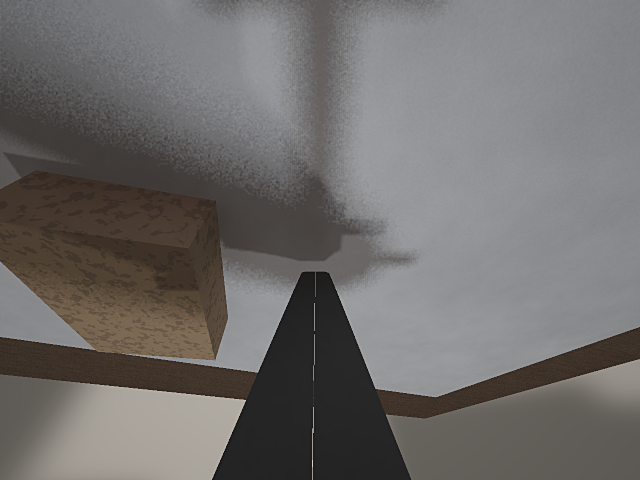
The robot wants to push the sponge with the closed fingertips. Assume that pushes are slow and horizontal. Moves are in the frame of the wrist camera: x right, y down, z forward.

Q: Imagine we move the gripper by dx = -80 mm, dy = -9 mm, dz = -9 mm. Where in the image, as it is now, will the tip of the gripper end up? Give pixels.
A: (145, 258)

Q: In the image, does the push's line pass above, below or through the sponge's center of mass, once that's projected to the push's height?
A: Above it

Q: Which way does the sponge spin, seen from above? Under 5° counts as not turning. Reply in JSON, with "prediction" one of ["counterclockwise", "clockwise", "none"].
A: {"prediction": "counterclockwise"}

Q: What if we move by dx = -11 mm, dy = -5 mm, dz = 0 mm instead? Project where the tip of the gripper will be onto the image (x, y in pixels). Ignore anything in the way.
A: (292, 265)
